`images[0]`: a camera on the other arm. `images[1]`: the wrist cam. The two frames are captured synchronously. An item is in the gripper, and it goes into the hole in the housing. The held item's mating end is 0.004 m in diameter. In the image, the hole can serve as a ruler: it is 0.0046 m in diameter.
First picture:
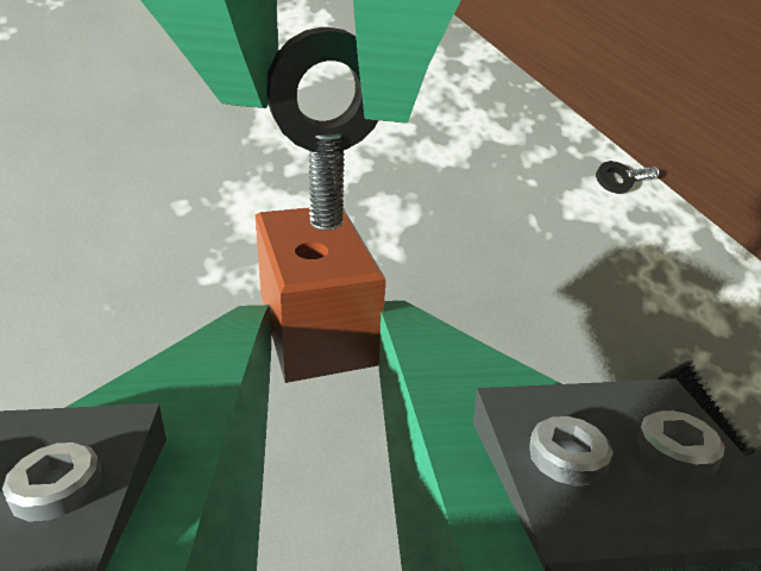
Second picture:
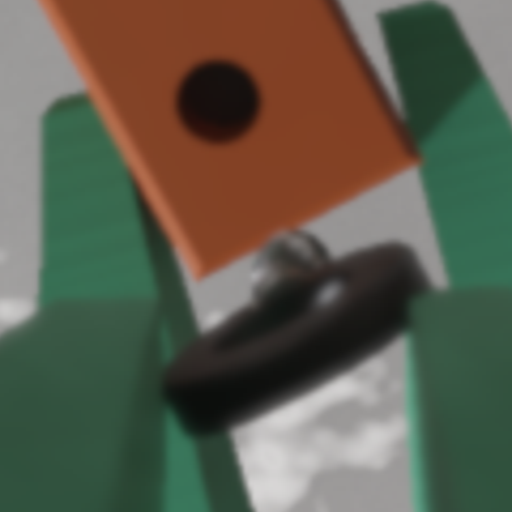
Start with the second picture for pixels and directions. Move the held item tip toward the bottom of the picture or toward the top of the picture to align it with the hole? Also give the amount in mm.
up, 7.3 mm
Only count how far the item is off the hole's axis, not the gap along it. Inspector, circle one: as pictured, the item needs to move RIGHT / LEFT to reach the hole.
Left
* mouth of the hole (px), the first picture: [311, 250]
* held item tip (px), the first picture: [326, 222]
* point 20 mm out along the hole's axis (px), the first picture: [309, 105]
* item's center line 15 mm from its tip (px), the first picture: [327, 94]
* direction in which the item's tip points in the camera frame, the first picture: [-0.06, 0.82, 0.56]
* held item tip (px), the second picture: [294, 267]
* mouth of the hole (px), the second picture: [218, 101]
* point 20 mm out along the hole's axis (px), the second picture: [203, 151]
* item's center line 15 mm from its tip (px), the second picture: [295, 334]
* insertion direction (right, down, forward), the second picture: [-0.07, -0.16, 0.98]
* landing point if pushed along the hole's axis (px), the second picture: [293, 237]
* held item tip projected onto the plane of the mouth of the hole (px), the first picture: [326, 283]
